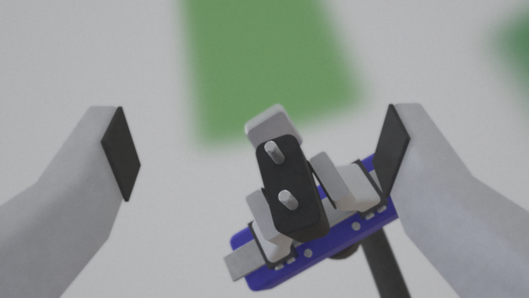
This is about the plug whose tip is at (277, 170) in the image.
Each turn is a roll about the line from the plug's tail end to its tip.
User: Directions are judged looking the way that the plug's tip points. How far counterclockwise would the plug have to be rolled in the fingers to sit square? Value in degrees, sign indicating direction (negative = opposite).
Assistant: -12
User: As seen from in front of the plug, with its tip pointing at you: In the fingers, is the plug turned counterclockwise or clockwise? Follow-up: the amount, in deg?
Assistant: Clockwise, 12 deg
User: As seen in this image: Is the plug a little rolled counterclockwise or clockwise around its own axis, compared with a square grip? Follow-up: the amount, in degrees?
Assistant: Clockwise, 12 deg
